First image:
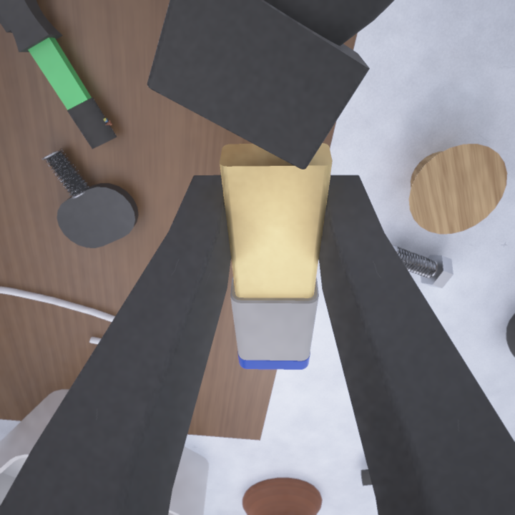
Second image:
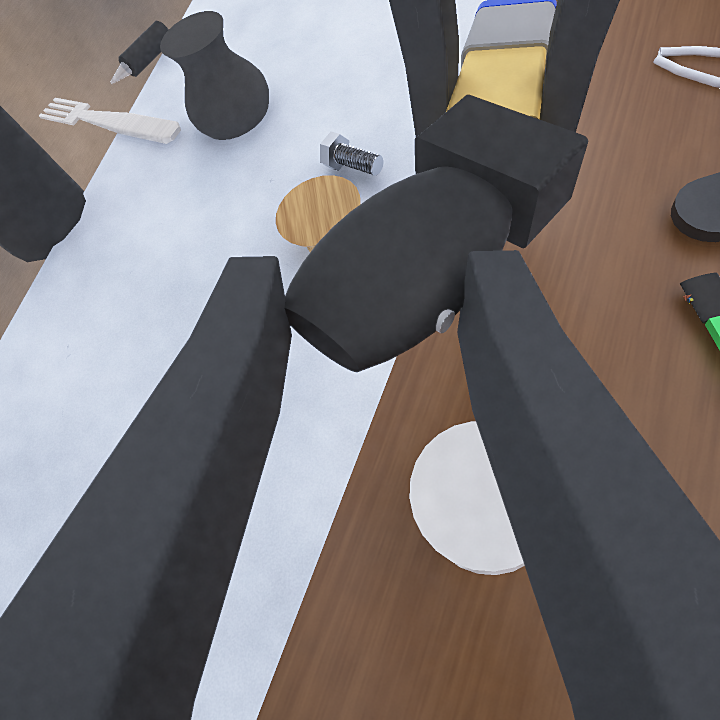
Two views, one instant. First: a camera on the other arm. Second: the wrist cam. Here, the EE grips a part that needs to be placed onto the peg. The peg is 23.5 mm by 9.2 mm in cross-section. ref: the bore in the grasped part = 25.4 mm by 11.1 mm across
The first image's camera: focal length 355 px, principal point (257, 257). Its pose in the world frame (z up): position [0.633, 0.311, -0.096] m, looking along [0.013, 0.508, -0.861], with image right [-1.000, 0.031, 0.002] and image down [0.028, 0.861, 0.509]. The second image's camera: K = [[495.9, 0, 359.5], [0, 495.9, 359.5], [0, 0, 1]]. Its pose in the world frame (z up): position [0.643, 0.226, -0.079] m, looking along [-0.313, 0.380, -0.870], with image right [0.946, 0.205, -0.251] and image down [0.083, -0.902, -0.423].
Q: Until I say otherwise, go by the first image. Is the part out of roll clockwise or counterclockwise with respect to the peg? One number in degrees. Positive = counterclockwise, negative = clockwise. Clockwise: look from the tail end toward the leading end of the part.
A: -6

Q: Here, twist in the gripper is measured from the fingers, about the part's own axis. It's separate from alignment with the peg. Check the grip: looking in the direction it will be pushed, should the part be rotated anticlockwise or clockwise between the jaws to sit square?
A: It should be rotated clockwise between the jaws.

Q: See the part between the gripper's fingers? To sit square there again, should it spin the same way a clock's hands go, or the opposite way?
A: It should spin the same way as a clock's hands, by 7°.

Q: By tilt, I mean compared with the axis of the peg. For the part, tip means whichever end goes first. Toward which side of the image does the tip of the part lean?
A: Left

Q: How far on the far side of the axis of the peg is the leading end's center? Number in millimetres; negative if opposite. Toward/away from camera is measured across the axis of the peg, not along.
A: -1.1

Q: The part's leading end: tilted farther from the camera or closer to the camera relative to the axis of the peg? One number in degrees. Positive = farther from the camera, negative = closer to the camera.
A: -5

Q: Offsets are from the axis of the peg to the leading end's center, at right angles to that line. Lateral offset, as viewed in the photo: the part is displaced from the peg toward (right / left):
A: Left

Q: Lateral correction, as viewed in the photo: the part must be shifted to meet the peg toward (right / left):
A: Right

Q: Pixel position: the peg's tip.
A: (275, 154)

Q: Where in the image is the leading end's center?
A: (236, 117)

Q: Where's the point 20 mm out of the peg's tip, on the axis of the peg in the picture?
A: (276, 50)

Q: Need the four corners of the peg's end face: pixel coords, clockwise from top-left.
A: (223, 144), (328, 142), (333, 165), (218, 166)

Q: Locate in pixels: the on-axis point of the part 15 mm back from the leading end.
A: (272, 36)

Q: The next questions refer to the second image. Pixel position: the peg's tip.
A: (488, 135)

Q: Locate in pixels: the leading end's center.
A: (518, 146)

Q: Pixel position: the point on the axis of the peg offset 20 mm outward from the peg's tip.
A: (478, 177)

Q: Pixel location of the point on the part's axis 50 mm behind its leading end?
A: (379, 280)

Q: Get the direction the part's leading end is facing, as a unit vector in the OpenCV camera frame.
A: [0.66, -0.68, 0.32]

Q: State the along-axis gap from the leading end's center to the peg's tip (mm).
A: 8.9 mm

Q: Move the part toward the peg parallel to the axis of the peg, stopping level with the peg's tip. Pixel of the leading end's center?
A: (521, 128)

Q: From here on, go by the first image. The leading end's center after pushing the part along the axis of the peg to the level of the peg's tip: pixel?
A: (239, 158)
